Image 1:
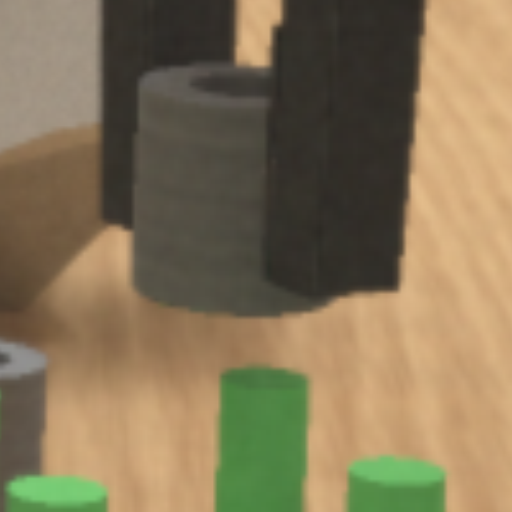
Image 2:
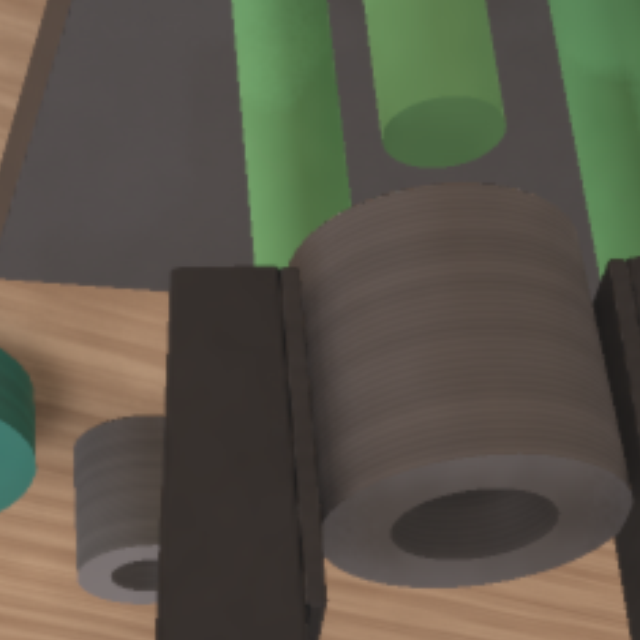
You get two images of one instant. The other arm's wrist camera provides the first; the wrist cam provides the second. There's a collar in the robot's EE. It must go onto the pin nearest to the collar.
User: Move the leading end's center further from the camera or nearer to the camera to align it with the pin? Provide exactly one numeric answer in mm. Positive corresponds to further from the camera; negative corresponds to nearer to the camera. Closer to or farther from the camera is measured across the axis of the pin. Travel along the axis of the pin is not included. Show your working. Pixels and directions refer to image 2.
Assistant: Image 2: leading end at [430, 261], pin at [443, 132]
Image 1: leading end at [234, 289], pin at [265, 378]
Let g be the gap along the axis, d the offset away from image 2's camera, and s the offset to the right in image 2
s ≈ -2.0 mm
In image 2 it looks 8.2 mm out along the axis: 0.82 g + 0.57 d = 8.2
In image 1 it looks 7.8 mm out along the axis: 0.97 g - 0.18 d - 0.18 s = 7.8
Solving: g = 8.2 mm, d = 2.6 mm
Answer: -2.6
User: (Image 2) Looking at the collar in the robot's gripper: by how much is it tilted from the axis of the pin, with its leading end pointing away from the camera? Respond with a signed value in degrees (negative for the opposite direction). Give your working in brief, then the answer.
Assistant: Leading end at [430, 261]
10 mm back along its center line: [453, 396]
If it were straight, that would be at [449, 397]
The difference has a component of 0.4 px further from the camera
At about 7.43 px/mm, that's 0.4 / 7.43 = 0.1 mm
Its back end leans asin(0.1 / 10) = 1° that way, so its leading end points nearer to the camera
Answer: -1
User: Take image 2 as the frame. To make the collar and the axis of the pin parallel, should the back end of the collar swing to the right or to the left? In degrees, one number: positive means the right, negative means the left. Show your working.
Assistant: Leading end at [430, 261]
10 mm back along its center line: [453, 396]
If it were straight, that would be at [449, 397]
The difference has a component of 3.5 px to the right
At about 16.21 px/mm, that's 3.5 / 16.21 = 0.2 mm
Its back end leans asin(0.2 / 10) = 1° that way, so its leading end points to the left
Answer: -1
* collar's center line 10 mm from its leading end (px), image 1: [240, 182]
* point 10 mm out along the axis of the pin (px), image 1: [270, 271]
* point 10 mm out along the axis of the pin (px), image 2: [462, 261]
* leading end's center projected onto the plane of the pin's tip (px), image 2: [416, 158]
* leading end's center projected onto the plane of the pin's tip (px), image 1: [230, 377]
